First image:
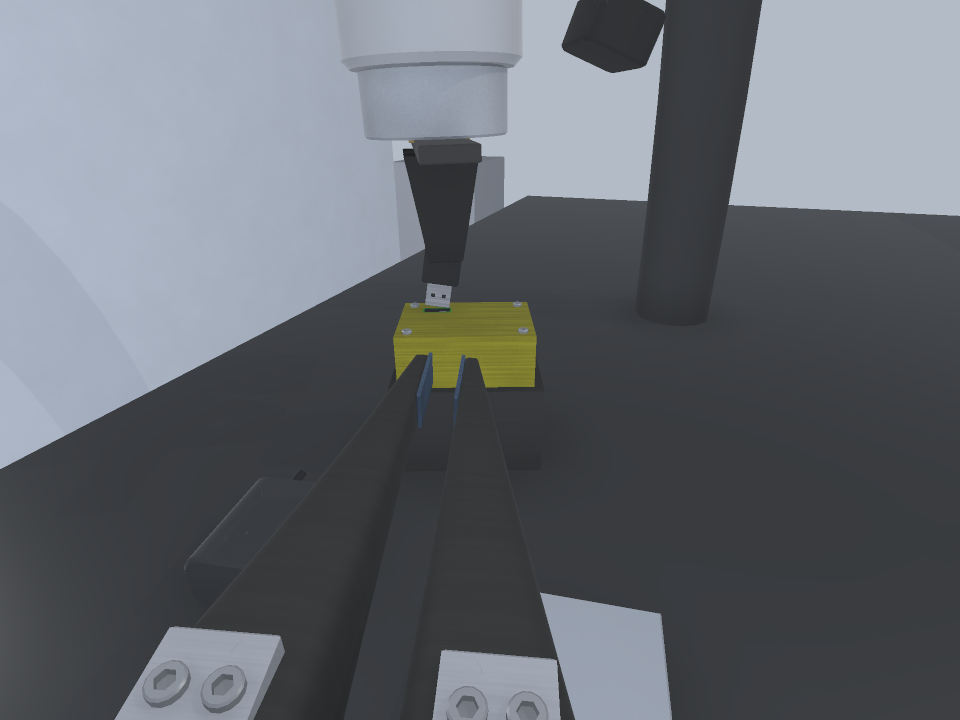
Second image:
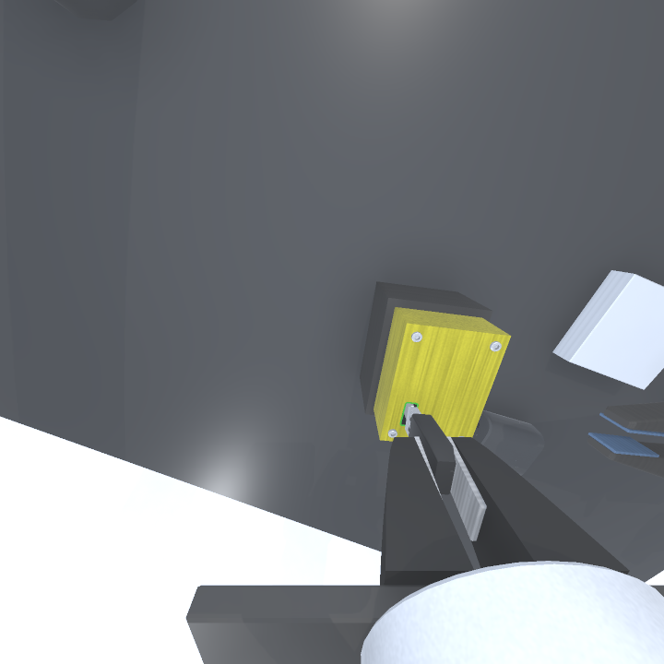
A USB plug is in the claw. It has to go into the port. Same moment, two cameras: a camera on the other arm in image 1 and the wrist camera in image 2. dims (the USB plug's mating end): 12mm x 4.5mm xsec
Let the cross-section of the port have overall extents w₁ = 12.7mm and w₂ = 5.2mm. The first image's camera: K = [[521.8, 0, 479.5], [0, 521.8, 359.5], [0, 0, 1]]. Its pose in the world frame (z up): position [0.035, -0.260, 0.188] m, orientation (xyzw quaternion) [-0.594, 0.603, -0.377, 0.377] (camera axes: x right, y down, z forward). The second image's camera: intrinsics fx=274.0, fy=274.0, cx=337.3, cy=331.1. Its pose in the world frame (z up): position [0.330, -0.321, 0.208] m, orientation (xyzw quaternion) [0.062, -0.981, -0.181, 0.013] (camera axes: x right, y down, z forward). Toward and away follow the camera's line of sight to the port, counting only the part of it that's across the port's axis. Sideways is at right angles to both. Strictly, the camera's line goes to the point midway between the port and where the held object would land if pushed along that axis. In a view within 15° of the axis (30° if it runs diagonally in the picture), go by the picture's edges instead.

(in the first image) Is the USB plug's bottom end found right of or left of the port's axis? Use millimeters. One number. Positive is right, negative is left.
0.1
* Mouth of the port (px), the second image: x=409, y=414
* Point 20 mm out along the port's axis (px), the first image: x=435, y=271
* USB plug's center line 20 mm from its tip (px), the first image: x=442, y=266
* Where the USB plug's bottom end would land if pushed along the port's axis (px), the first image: x=437, y=310
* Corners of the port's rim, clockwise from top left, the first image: x=425, y=308, x=450, y=308, x=449, y=311, x=424, y=312
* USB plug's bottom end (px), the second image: x=411, y=418

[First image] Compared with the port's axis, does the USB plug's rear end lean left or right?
Right

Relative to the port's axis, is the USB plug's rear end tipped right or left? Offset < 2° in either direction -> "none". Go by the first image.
Right
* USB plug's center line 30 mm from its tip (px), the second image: x=433, y=459
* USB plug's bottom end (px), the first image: x=437, y=305

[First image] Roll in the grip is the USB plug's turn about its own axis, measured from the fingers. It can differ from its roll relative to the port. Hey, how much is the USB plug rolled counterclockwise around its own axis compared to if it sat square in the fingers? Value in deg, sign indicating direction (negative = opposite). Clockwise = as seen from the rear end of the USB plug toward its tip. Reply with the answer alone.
-5.1
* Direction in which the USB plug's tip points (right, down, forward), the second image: [-0.02, -0.21, 0.98]
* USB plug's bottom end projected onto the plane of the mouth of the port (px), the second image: x=409, y=414
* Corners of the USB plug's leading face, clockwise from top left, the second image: x=408, y=406, x=417, y=407, x=413, y=429, x=404, y=429
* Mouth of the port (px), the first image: x=437, y=310
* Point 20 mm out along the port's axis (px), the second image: x=420, y=444

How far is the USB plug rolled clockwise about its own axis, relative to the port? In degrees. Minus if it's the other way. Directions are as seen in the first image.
-2.1

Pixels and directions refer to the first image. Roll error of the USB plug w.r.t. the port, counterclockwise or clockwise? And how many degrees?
Counterclockwise, 2.1°

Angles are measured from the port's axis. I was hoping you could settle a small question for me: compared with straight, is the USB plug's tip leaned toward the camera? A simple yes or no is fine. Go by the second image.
No

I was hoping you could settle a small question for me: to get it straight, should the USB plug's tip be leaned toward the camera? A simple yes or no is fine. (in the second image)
Yes
